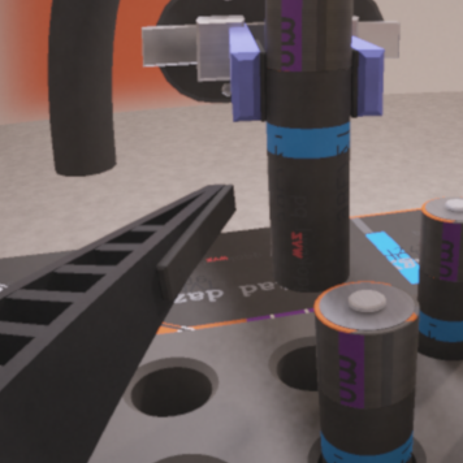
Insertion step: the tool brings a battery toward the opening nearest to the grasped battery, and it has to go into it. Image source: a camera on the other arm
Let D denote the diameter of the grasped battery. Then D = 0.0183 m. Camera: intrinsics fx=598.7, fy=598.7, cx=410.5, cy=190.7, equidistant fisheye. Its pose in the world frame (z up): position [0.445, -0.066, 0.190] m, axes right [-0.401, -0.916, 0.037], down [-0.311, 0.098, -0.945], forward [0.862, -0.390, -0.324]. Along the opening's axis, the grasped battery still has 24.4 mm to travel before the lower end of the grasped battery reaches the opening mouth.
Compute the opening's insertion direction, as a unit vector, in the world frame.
[0.00, 0.00, -1.00]
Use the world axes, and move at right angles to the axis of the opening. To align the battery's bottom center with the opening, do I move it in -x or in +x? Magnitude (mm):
-x, 1.2 mm
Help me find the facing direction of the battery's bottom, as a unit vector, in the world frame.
[0.01, 0.00, -1.00]
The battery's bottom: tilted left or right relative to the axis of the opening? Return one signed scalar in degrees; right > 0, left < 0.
-0.1
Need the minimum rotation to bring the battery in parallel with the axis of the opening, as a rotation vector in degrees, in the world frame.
[0, 1, 0]
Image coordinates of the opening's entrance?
(316, 361)
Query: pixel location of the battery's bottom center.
(311, 275)
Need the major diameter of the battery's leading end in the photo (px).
77 px
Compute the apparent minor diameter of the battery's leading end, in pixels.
35 px
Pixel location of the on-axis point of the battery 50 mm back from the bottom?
(308, 61)
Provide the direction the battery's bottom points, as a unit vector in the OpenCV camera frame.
[-0.04, 0.94, 0.33]
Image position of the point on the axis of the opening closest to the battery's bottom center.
(312, 277)
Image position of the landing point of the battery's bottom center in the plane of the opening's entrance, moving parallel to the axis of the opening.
(314, 359)
